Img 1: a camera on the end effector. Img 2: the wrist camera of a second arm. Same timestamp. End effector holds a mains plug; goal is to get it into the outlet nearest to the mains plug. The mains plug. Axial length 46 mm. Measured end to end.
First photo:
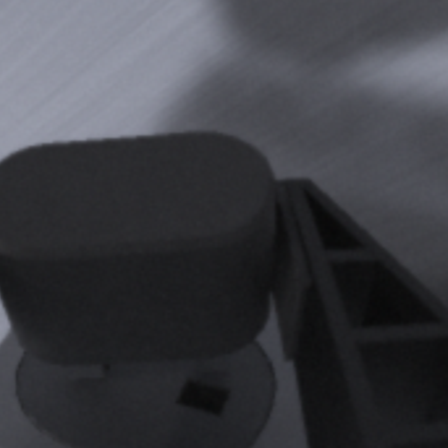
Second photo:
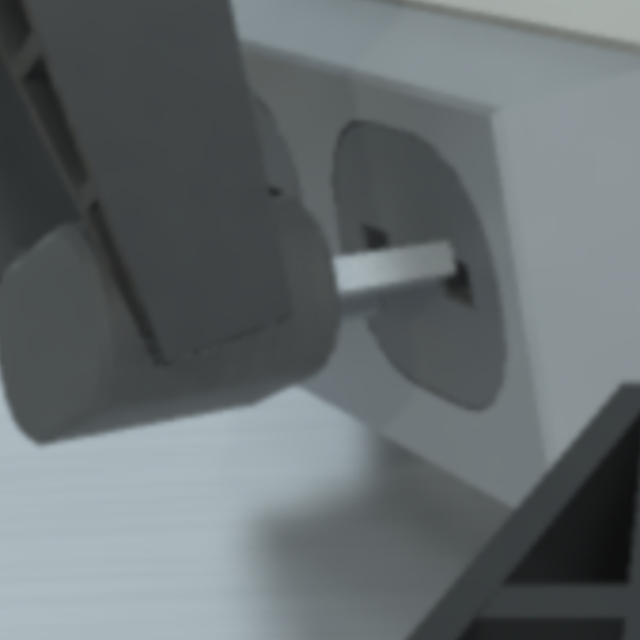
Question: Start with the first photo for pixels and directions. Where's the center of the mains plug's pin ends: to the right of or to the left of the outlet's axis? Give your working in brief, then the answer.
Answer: Tip at (149, 366), outlet at (145, 378)
Gap along the axis ≈ 1.3 mm
Pushed straight in, it lands at (149, 370)
Its miss has a component of 4.9 px right
Scale that way ≈ 5.68 px/mm
Offset = 4.9 / 5.68 = 0.9 mm
Final answer: right
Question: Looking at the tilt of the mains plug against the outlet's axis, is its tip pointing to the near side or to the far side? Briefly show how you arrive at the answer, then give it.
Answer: If it were straight, the mains plug would be seen about 38° from end-on
It's seen about 31° from end-on
Its rear end leans 38 - 31 = 7° to the near side, so its tip points to the far side
Final answer: far side
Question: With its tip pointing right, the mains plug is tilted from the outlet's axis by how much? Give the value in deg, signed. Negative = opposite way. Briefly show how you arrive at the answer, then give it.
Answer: Tip at (149, 366)
30 mm back along its center line: (133, 263)
If it were straight, that would be at (147, 244)
The difference has a component of 14.2 px left
At about 6.7 px/mm, that's 14.2 / 6.7 = 2.1 mm
Its rear end leans asin(2.1 / 30) = 4° that way, so its tip points right
Final answer: 4
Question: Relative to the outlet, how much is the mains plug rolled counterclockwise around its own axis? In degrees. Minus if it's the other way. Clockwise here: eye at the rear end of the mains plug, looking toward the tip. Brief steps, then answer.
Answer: Across its tip, its midline runs from (70, 370) to (230, 360)
Matched to the outlet, that would run from (77, 344) to (225, 388)
So it's rolled about 24° counterclockwise
Final answer: 24
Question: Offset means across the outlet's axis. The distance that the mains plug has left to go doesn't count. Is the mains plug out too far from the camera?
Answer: Yes
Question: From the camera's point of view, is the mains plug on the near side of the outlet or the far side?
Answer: The far side.
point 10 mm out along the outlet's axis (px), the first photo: (144, 343)
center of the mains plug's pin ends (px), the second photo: (407, 280)
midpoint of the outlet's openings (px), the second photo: (414, 263)
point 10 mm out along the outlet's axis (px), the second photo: (343, 285)
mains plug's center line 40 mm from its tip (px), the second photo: (98, 331)
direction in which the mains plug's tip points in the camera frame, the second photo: [0.80, -0.11, 0.59]
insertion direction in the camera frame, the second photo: [0.80, -0.25, 0.55]
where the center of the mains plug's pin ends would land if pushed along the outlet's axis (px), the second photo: (416, 278)
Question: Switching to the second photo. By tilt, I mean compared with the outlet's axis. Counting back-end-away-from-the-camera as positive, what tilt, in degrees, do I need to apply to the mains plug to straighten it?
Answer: 3 degrees
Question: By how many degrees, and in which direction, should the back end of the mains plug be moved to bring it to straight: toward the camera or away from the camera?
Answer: 3°, away from the camera
